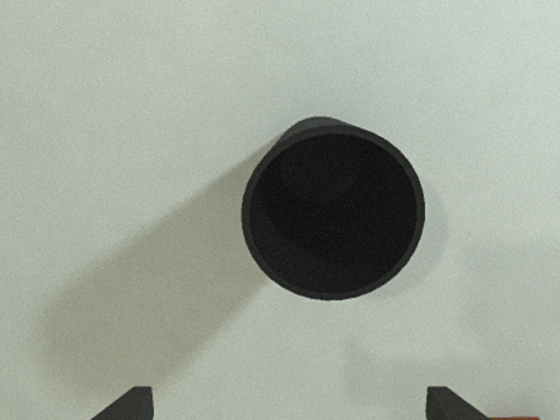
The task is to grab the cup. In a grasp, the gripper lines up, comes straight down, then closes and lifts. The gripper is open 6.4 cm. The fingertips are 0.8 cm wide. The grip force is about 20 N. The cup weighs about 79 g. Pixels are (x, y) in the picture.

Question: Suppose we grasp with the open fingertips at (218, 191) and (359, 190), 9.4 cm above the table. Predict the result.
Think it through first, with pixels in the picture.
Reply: Way in: clear.
The fingers overlap it by 1.7 cm from their tips.
Width at the pads: 0.8 cm
Once gripped, the pads press on it about 5° from head-on.
Weight: about 79 g
Center of mass: (324, 184), 3.7 cm horizontally from the middle of where it's gripped
The pads can hold that.
Answer: It's held firmly, and lifts cleanly.
